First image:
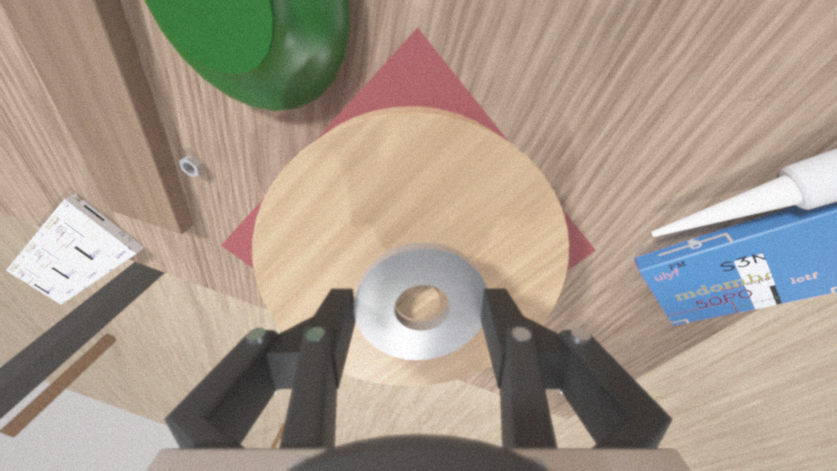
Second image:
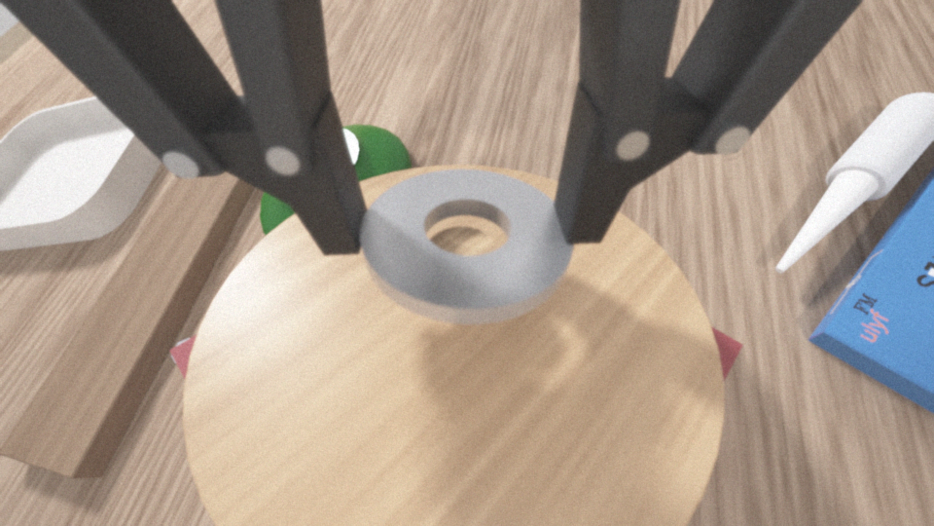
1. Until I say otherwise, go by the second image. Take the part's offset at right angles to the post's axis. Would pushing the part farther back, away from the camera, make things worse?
Yes
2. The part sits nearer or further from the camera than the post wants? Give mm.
Further, 1.2 mm.
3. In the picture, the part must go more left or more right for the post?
More left
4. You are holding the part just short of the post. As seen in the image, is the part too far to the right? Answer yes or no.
Yes
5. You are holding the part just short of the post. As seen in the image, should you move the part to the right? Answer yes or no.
No
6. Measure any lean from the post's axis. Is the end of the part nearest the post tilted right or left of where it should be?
left
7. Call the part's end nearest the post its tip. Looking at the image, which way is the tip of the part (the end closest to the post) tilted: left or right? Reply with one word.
left
